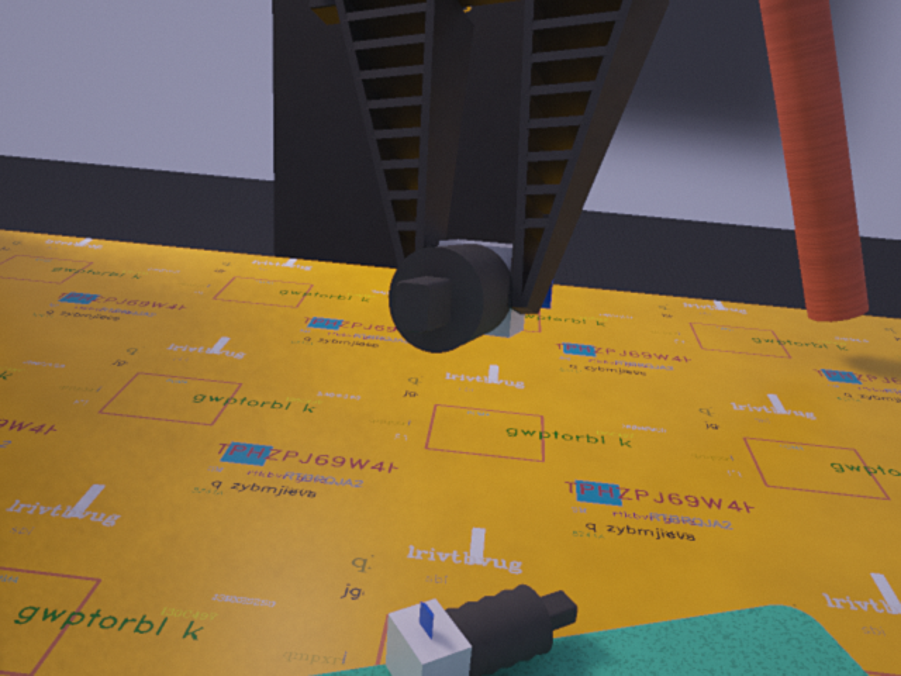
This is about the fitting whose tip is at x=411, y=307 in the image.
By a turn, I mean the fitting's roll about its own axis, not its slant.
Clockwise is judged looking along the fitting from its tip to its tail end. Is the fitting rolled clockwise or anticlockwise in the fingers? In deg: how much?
6° clockwise
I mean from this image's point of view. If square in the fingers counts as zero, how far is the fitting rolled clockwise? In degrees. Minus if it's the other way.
6
